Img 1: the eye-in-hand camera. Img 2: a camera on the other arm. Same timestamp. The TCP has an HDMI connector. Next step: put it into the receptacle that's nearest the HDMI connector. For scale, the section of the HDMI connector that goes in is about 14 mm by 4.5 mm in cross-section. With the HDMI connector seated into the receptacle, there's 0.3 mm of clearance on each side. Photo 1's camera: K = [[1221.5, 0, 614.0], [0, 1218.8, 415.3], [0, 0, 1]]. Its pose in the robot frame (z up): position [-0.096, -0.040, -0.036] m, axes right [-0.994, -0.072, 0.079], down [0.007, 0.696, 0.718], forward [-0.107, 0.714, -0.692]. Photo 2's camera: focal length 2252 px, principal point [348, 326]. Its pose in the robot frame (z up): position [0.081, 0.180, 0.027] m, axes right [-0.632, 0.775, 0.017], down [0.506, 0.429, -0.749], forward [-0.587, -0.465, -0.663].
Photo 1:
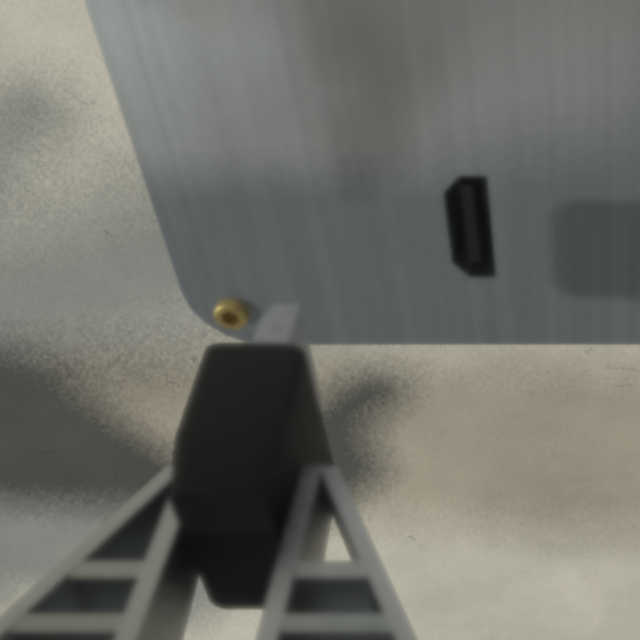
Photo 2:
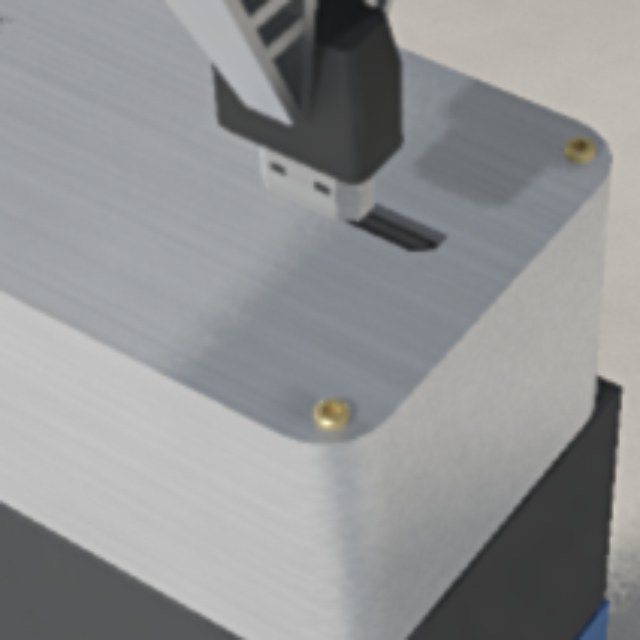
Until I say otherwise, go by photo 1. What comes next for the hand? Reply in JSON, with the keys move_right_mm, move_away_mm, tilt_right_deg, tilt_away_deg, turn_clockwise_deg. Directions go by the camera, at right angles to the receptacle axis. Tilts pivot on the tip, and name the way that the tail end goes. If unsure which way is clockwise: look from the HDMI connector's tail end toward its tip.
{"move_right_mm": 16.4, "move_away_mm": -6.7, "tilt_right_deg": 0, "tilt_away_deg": 0, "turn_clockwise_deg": 0}
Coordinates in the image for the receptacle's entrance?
[469, 228]
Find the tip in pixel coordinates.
[291, 352]
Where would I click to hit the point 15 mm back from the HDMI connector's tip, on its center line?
[262, 457]
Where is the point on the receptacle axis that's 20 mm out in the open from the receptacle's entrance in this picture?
[454, 345]
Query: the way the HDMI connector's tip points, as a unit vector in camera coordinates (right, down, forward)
[0.00, -0.72, 0.69]
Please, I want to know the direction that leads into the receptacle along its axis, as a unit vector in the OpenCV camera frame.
[0.00, -0.72, 0.69]
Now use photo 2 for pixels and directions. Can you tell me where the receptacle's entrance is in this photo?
[389, 225]
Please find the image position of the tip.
[313, 195]
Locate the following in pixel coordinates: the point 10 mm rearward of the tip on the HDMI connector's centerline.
[309, 128]
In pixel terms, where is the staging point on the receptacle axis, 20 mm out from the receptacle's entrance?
[386, 101]
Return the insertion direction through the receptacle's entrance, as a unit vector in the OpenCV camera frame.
[0.03, 0.70, 0.71]
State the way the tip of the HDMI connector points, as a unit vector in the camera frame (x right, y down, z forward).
[0.03, 0.70, 0.71]
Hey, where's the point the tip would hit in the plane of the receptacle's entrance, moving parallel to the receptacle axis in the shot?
[319, 314]
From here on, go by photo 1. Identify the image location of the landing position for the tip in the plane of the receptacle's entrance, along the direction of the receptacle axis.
[321, 241]
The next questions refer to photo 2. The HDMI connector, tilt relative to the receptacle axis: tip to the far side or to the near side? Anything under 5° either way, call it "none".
none
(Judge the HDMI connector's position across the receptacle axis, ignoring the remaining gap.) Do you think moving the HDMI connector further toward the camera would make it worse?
Yes
